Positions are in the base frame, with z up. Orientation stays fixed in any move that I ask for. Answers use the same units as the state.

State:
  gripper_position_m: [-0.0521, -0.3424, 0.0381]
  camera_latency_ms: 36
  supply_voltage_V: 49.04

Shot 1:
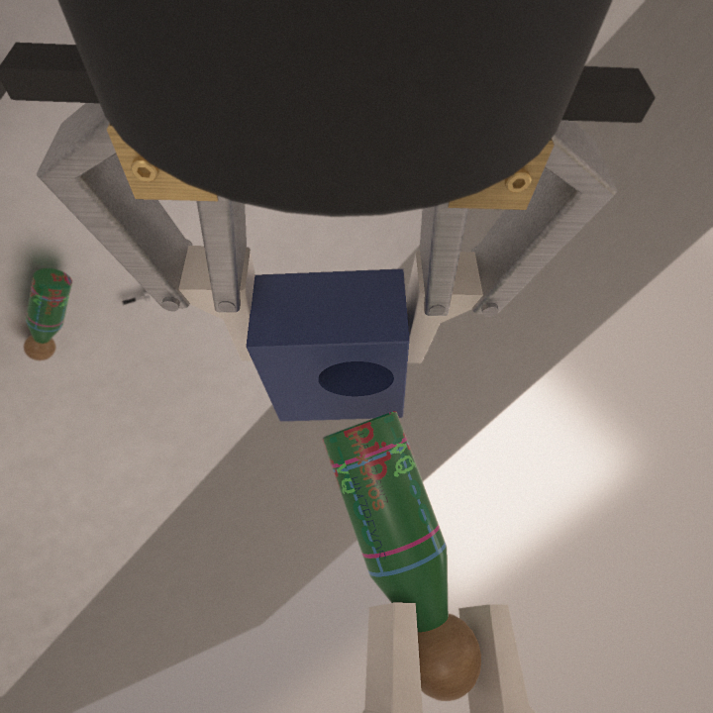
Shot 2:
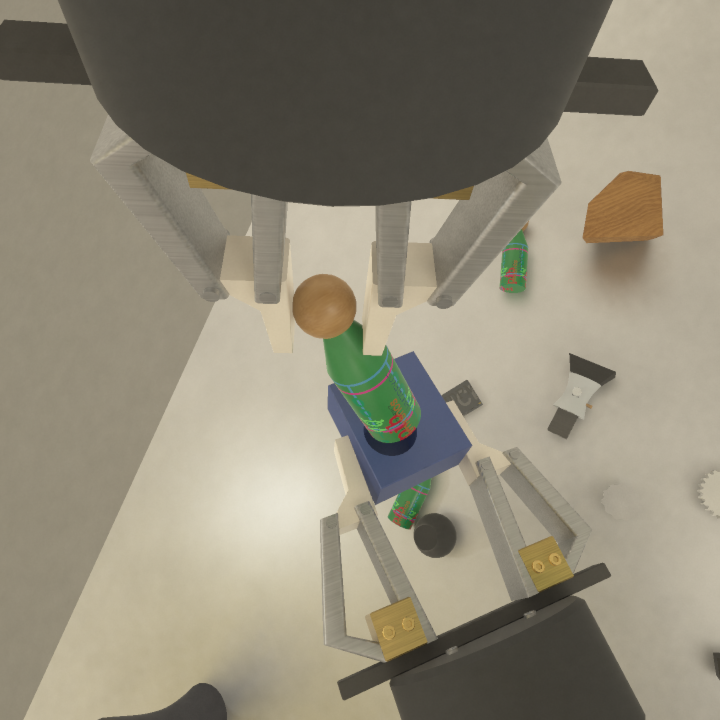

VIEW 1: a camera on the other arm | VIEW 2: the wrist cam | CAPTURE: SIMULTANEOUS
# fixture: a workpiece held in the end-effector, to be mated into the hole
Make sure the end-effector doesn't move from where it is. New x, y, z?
[-0.0521, -0.3424, 0.0381]
